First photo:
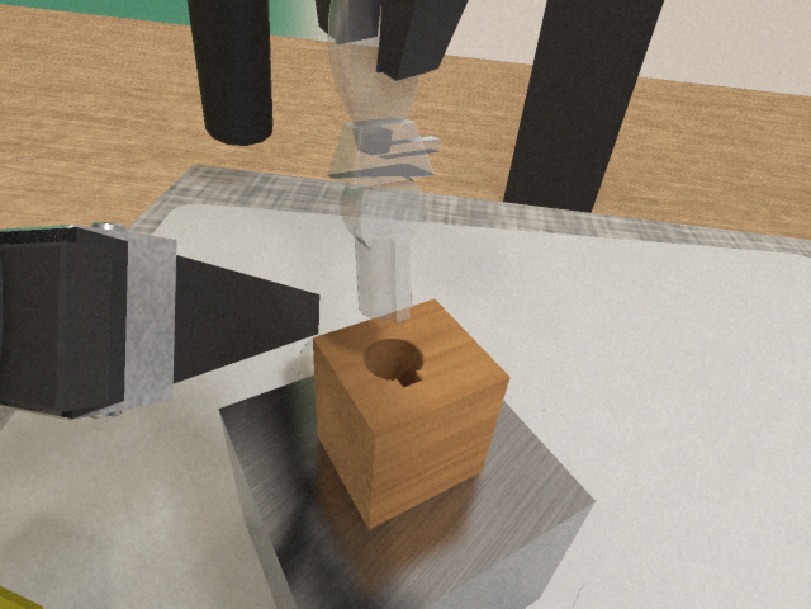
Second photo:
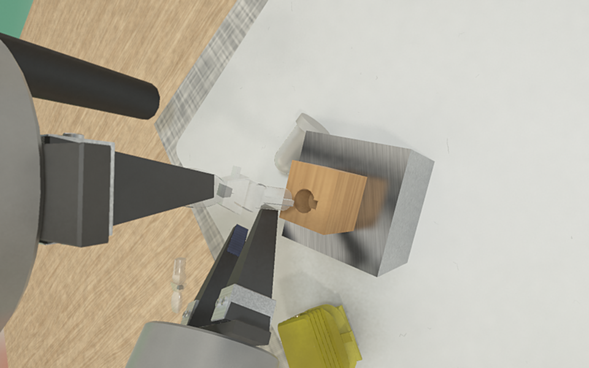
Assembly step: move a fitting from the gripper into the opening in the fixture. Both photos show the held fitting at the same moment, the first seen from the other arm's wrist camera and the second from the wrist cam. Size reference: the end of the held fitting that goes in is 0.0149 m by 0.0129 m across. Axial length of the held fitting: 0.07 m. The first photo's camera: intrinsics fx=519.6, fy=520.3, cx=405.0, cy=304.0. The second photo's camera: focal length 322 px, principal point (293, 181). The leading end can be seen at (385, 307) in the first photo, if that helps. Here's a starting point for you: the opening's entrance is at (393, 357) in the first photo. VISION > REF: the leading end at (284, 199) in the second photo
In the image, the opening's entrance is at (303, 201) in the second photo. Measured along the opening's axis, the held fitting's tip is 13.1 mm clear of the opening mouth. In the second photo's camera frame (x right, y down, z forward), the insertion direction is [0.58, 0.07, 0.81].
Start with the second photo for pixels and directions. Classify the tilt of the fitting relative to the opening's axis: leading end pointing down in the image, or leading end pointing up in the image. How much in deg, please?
down, 4°
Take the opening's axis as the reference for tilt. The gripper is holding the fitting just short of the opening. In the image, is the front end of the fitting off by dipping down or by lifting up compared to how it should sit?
down
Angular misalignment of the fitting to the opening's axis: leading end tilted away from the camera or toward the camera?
toward
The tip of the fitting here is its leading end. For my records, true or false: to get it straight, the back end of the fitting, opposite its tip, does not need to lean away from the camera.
True
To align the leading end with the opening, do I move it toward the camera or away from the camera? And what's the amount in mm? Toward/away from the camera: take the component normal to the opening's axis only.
toward, 4 mm
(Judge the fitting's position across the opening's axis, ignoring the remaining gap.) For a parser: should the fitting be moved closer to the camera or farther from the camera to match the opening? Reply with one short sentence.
It should be moved closer to the camera.
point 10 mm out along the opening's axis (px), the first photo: (395, 327)
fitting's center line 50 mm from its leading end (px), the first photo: (378, 80)
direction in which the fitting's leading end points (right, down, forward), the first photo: [0.01, 0.88, 0.47]
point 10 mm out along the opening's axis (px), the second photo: (294, 200)
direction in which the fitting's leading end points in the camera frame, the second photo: [0.72, 0.13, 0.68]
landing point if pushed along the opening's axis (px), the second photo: (297, 200)
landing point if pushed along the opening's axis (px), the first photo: (382, 346)
